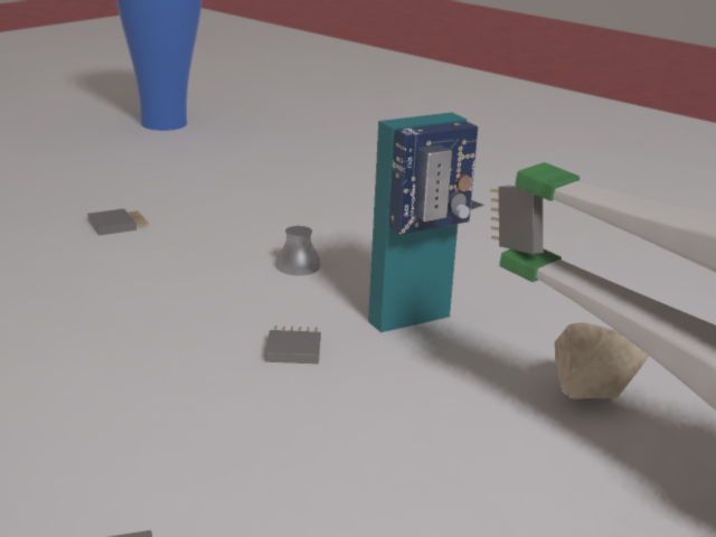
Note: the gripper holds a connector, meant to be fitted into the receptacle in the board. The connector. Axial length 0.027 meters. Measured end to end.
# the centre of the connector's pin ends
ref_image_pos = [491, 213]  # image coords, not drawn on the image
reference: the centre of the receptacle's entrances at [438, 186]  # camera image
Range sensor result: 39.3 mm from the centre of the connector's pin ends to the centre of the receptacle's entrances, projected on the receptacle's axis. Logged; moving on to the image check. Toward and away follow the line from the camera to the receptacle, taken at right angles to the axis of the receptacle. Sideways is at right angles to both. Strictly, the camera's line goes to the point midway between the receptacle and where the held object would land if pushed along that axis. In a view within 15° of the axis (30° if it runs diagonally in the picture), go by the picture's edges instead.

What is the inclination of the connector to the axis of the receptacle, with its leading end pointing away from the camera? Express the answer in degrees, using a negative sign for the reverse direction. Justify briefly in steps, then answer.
Leading end at [491, 213]
20 mm back along its center line: [525, 219]
If it were straight, that would be at [525, 232]
The difference has a component of 5.6 px toward the camera
At about 2.04 px/mm, that's 5.6 / 2.04 = 2.7 mm
Its back end leans asin(2.7 / 20) = 8° that way, so its leading end points away from the camera
Answer: +8

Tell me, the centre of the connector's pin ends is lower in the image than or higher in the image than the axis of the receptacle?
Higher

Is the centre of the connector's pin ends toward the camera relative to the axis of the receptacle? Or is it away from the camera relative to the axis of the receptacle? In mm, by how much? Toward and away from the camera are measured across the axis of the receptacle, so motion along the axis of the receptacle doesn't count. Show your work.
Leading end at [491, 213], receptacle at [438, 186]
Gap along the axis ≈ 39.3 mm
Pushed straight in, it lands at [433, 180]
Its miss has a component of 6.9 px toward the camera
Scale that way ≈ 1.95 px/mm
Offset = 6.9 / 1.95 = 3.5 mm
Answer: Toward, 3.5 mm

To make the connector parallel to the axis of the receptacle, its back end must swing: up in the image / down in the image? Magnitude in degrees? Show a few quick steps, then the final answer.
Leading end at [491, 213]
20 mm back along its center line: [525, 219]
If it were straight, that would be at [525, 232]
The difference has a component of 11.5 px up in the image
At about 2.86 px/mm, that's 11.5 / 2.86 = 4.0 mm
Its back end leans asin(4.0 / 20) = 12° that way, so its leading end points down in the image
Answer: Down, 12 degrees
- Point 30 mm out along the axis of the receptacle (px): [481, 211]
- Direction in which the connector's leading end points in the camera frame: [-0.47, -0.15, 0.87]
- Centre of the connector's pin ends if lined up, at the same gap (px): [496, 219]
